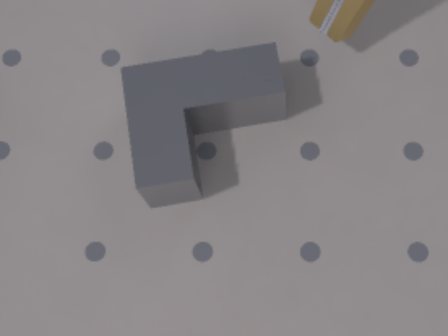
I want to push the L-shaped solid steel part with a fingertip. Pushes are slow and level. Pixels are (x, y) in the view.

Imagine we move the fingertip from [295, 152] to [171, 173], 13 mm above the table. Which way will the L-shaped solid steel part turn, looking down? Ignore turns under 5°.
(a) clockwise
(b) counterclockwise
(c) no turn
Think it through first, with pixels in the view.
In the view, it goes mostly left.
The center of mass is at [194, 115].
The push's line passes below the center of mass.
Pushing left, below the center of mass, turns it clockwise.
Answer: a
